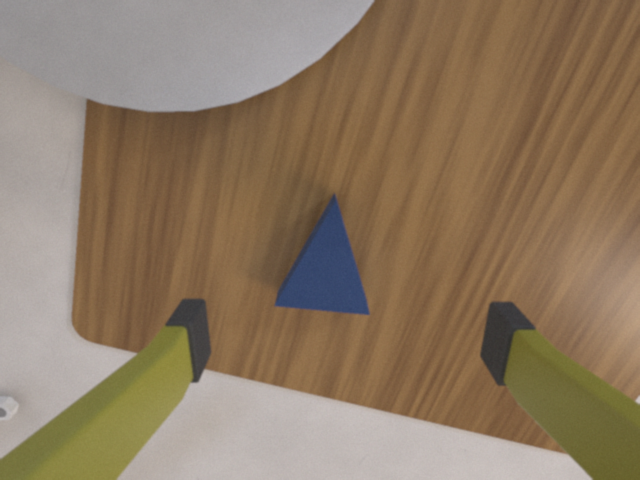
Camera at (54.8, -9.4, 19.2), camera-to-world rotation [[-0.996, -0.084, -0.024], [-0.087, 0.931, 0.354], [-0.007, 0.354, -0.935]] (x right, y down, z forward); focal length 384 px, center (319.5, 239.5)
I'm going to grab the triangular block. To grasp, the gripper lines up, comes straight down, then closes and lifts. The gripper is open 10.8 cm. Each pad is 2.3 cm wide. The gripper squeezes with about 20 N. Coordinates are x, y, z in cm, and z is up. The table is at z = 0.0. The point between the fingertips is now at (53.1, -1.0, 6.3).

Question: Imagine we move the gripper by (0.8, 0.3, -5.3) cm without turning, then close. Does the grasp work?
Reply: Yes
